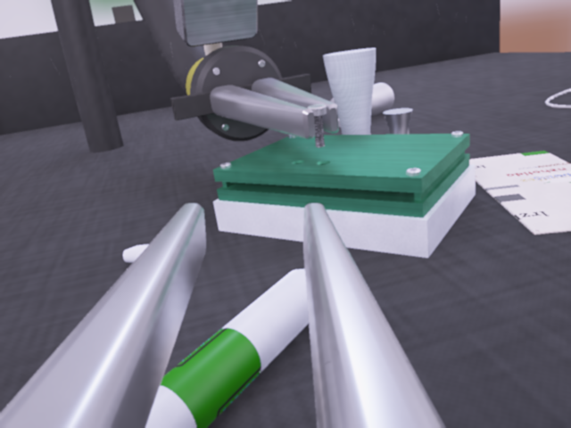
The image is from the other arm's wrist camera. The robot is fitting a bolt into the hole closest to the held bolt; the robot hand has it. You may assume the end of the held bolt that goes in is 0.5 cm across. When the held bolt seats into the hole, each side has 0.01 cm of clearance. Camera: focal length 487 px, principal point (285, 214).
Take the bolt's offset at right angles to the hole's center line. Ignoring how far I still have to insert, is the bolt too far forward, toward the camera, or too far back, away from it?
It's too far forward.

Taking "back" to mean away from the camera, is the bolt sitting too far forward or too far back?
too far forward

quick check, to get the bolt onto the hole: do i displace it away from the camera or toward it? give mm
away from the camera, 4.3 mm
